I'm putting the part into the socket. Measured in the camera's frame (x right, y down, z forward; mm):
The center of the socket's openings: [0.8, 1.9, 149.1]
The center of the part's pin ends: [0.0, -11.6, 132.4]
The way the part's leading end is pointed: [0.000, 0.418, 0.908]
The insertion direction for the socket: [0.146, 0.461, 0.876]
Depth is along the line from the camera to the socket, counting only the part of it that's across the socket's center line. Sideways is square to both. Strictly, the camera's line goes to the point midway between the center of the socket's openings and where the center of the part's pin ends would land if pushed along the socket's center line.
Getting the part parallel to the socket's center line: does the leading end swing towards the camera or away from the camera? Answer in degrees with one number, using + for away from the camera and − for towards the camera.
-5

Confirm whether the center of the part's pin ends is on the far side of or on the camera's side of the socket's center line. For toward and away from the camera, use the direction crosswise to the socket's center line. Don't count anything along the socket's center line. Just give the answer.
Far side

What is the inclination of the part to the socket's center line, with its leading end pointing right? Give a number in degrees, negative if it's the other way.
-7

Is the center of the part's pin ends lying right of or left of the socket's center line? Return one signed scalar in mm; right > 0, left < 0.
3
